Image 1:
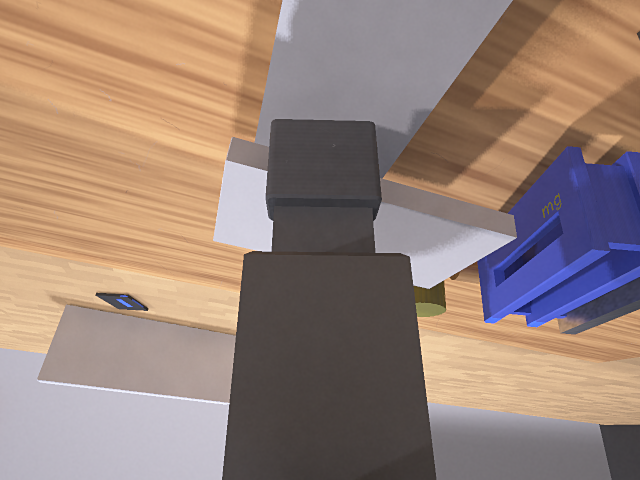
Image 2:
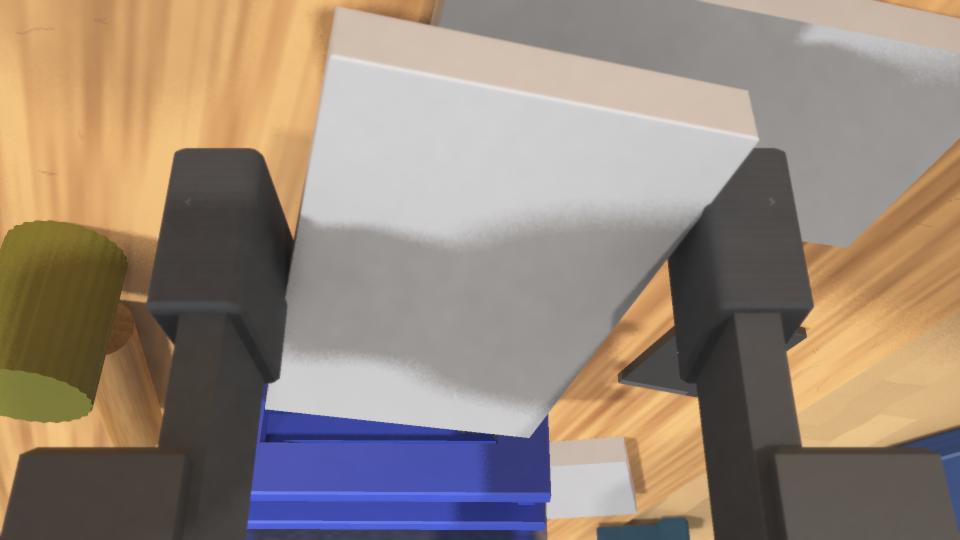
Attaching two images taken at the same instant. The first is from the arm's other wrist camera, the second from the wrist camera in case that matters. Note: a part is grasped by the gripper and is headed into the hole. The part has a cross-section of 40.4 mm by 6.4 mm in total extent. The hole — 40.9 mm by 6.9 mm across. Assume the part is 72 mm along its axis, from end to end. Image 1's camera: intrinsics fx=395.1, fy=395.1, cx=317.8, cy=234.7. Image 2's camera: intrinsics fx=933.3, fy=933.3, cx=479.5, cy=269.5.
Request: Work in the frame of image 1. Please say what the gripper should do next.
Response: Tilt the part's back end 8° toward the bottom of the picture and 13° to the far side, pivoting on its tip. Shift the part 2.3 mm toward the top of the picture and 7.4 mm to the far side. Then slide it straight in.
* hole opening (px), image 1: (522, 254)
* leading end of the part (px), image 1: (466, 257)
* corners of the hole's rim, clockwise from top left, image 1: (493, 269), (558, 211), (563, 233), (495, 287)
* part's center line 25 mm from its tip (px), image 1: (388, 238)
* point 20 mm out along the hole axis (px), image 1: (458, 248)
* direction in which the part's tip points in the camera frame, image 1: [0.95, 0.23, 0.21]
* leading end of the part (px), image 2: (401, 405)
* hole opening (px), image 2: (379, 424)
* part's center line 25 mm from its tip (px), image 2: (438, 324)
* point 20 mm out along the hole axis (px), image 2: (368, 373)
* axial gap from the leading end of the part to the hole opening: 20.1 mm
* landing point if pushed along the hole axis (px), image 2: (410, 454)
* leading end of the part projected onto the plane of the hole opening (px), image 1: (535, 263)
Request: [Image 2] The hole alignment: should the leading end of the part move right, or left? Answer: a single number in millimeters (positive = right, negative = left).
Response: -4.1
